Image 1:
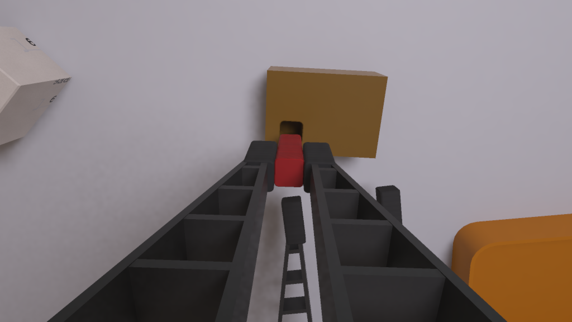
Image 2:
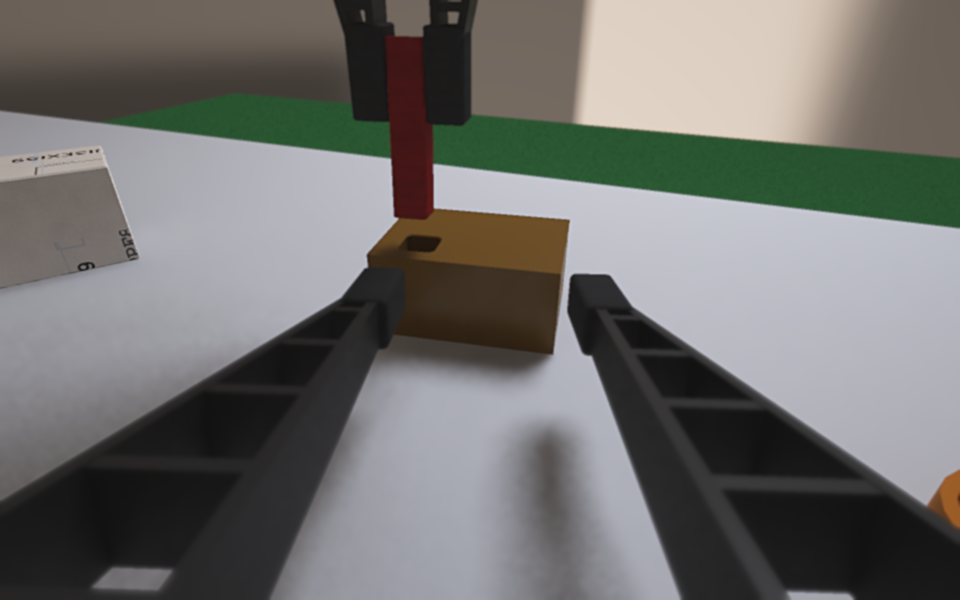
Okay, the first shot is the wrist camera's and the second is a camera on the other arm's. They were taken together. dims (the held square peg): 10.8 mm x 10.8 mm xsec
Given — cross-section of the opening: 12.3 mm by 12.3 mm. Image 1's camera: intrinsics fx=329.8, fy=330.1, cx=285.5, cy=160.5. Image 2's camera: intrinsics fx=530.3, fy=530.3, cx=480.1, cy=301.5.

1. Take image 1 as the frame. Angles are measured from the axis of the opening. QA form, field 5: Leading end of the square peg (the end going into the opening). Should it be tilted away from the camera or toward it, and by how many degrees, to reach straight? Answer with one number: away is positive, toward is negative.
-5.2°
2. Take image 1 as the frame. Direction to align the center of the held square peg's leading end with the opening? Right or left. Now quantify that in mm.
right, 0.3 mm
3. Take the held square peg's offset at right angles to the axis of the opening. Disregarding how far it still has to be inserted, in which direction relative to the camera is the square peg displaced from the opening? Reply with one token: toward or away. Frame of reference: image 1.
away
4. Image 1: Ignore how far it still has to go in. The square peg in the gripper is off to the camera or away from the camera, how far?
Away from the camera, 3.2 mm.
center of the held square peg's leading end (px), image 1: [290, 144]
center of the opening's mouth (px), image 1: [290, 132]
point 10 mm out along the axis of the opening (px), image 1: [290, 137]
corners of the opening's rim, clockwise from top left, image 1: [280, 121], [303, 122], [301, 144], [279, 143]
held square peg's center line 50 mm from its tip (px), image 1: [289, 173]
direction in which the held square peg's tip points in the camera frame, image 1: [0.02, -0.26, 0.97]
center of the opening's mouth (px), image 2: [419, 243]
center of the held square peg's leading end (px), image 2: [414, 214]
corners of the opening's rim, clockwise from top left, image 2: [407, 234], [442, 237], [432, 252], [395, 249]
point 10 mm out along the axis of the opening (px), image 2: [418, 214]
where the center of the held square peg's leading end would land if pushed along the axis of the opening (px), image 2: [416, 246]
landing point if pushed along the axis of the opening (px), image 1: [290, 138]
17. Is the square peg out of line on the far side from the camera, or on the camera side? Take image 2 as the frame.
On the camera side, 3.0 mm.
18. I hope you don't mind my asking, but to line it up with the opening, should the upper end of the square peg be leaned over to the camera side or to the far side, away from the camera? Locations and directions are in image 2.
Camera side
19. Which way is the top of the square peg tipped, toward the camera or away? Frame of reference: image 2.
away
